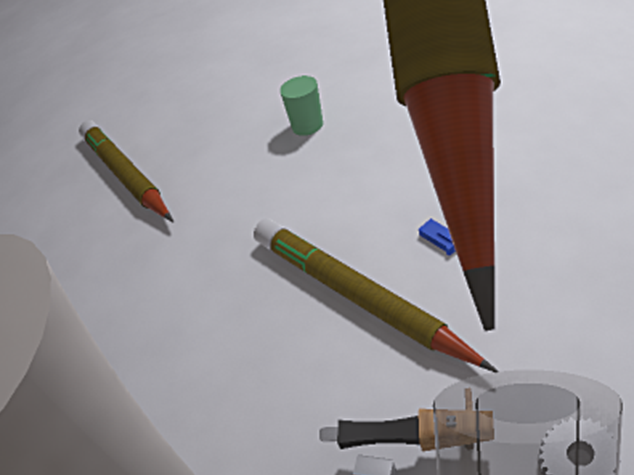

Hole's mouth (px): [527, 401]
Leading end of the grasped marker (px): [489, 330]
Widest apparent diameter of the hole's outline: 104 px
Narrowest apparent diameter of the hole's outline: 40 px
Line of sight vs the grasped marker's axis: 88 degrees
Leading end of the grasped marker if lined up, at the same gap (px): [527, 322]
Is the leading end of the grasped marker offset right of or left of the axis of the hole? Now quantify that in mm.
Left, 4.5 mm
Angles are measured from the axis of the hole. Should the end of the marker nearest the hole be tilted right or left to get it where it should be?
left
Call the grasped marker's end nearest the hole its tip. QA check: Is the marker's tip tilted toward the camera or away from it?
The tip is tilted 14° toward the camera.
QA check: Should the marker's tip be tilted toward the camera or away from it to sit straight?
The tip should be tilted 14° away from the camera.
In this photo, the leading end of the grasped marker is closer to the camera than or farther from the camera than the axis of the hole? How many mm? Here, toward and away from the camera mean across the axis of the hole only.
Closer, 3.4 mm
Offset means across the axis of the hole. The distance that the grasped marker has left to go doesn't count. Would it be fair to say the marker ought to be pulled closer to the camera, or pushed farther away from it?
pushed
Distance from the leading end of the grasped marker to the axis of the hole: 5.6 mm
